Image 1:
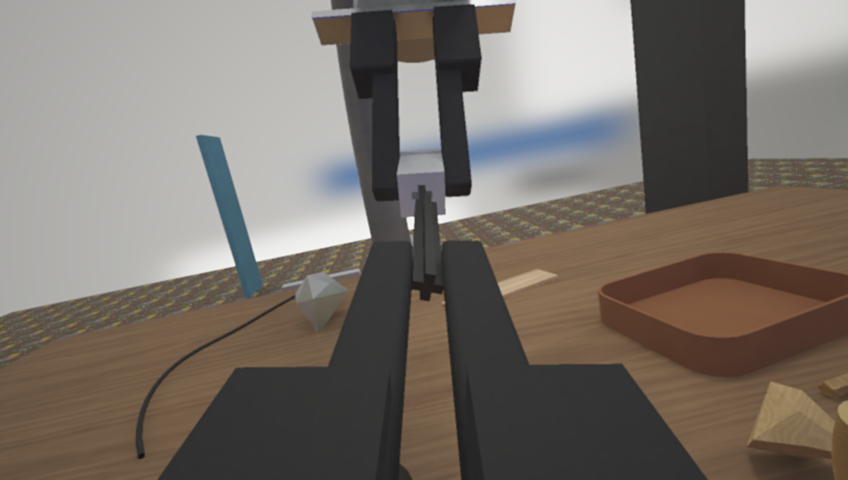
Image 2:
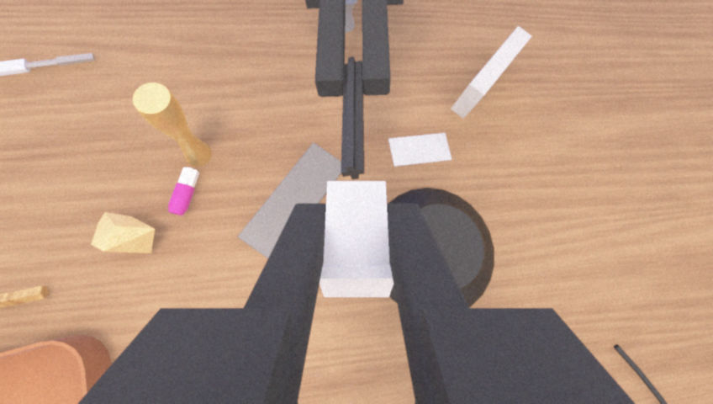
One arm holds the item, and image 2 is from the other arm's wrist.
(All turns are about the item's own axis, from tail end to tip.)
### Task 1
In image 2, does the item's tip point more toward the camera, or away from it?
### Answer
toward
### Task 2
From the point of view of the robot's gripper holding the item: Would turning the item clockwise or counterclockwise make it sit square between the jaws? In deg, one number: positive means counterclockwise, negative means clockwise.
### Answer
12
